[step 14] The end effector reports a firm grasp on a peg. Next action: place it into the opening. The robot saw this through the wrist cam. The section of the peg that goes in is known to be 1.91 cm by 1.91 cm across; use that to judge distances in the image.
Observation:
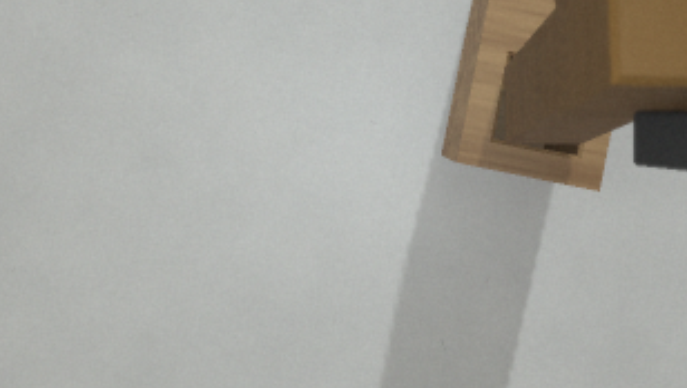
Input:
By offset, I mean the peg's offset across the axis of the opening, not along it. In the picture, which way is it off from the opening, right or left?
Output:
left
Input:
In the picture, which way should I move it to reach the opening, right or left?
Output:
right
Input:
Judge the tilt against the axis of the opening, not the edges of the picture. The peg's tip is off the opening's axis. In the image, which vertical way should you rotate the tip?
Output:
Up
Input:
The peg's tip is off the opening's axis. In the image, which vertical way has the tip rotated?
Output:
Down
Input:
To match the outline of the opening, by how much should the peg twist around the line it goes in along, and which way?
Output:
Clockwise, 11°.
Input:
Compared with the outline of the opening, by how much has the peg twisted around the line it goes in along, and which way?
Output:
Anticlockwise, 11°.
